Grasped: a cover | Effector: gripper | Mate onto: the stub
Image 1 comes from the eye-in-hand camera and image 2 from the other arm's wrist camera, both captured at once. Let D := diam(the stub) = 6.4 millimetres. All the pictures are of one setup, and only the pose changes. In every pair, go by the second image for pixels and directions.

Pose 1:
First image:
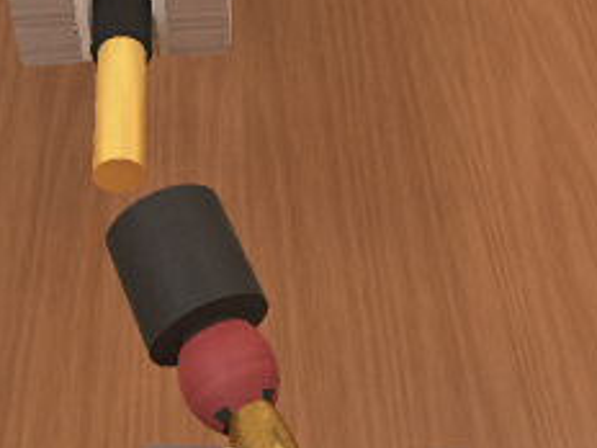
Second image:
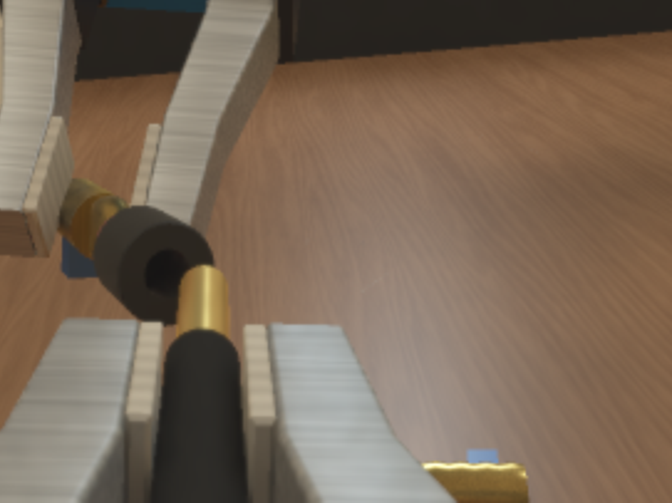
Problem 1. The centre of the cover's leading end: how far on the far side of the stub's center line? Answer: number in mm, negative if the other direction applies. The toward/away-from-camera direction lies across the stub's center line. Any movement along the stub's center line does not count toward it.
0.8
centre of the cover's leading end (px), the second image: [167, 273]

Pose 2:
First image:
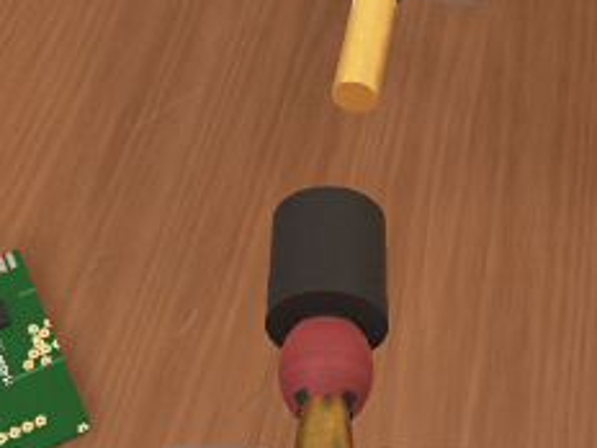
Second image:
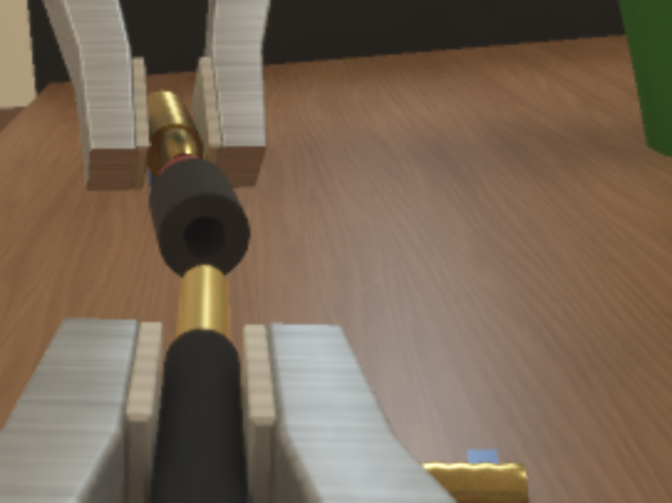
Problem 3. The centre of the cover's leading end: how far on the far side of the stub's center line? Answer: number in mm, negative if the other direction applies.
0.0
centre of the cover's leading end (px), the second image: [204, 237]

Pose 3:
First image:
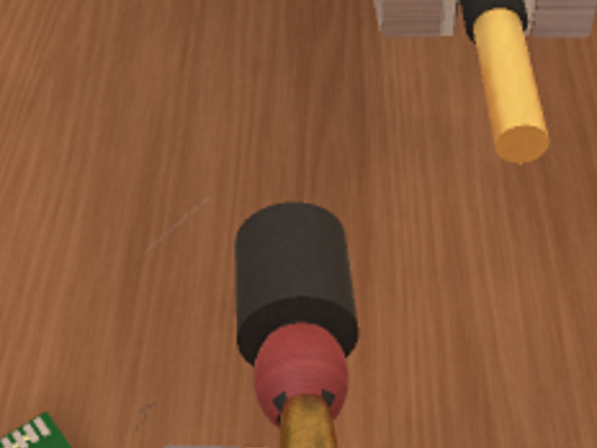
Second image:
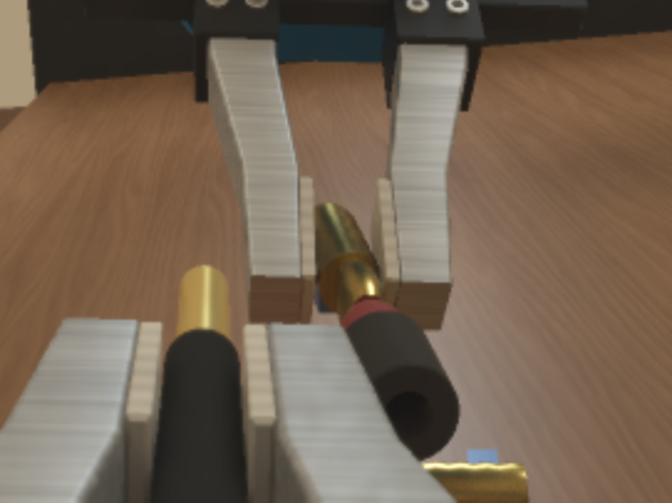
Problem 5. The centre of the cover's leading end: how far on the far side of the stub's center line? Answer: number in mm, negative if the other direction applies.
22.0
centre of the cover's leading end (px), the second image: [408, 415]

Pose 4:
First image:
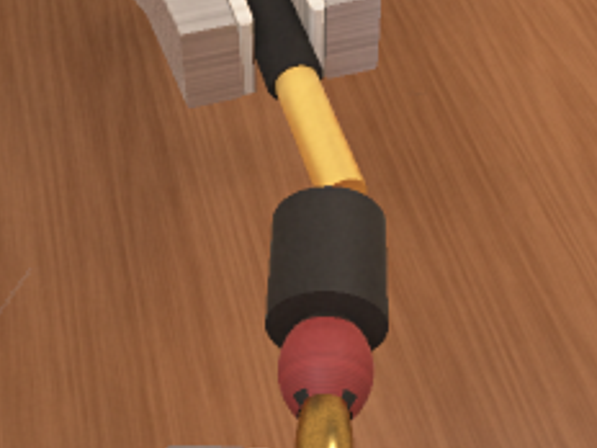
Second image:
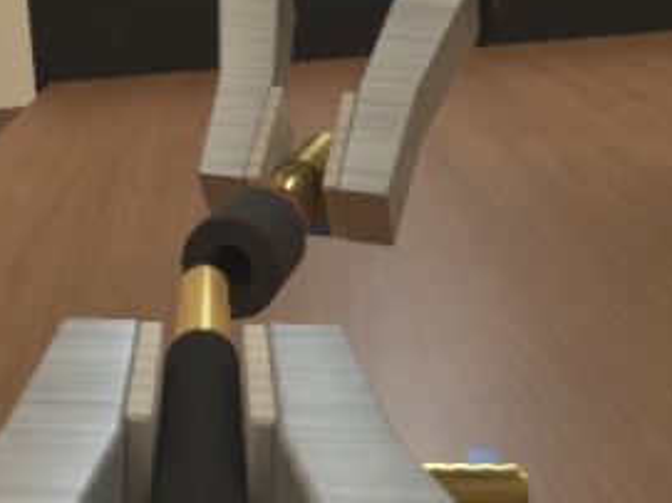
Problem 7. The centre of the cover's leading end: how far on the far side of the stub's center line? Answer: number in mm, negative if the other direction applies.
-1.2
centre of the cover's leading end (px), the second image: [229, 268]
